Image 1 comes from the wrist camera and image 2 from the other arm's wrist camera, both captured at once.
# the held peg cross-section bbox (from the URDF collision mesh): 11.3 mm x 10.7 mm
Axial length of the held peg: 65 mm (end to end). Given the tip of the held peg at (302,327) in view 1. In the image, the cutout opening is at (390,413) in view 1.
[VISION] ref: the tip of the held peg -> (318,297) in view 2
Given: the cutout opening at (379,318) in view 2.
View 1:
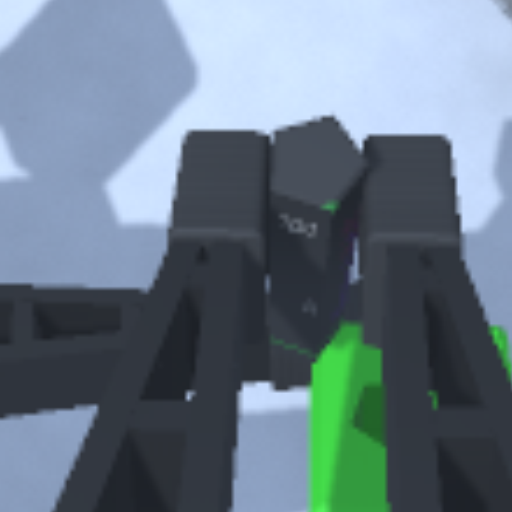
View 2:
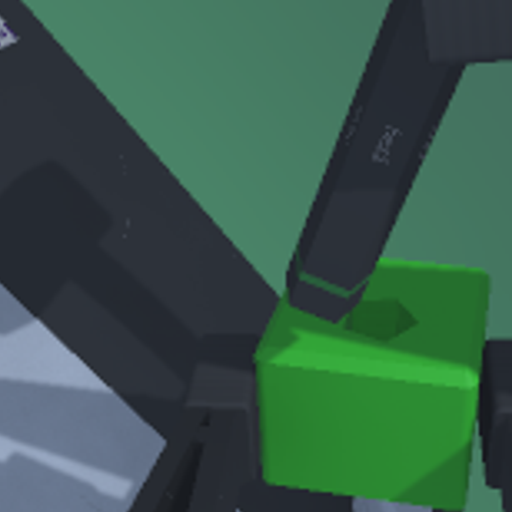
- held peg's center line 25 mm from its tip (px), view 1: (306,275)
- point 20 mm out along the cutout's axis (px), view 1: (397,336)
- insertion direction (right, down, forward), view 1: [-0.01, 0.77, 0.63]
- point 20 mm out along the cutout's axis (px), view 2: (382,209)
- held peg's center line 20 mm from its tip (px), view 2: (367,181)
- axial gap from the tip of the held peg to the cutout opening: 12 mm
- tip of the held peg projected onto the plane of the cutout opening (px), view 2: (319,366)
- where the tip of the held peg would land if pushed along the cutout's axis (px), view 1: (301,373)
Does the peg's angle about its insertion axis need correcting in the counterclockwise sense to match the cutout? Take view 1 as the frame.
No.
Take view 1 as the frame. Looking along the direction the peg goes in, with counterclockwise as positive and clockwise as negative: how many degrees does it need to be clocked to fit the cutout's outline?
-18°
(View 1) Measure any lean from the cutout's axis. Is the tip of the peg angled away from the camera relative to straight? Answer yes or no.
yes
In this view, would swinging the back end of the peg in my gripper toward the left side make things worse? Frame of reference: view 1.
No
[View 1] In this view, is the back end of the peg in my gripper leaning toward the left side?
No
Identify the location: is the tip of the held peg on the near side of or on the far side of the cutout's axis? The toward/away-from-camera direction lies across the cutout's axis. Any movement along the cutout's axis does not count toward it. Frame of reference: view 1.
far side
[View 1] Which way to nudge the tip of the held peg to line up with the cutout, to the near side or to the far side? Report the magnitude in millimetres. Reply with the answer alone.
6 mm to the near side
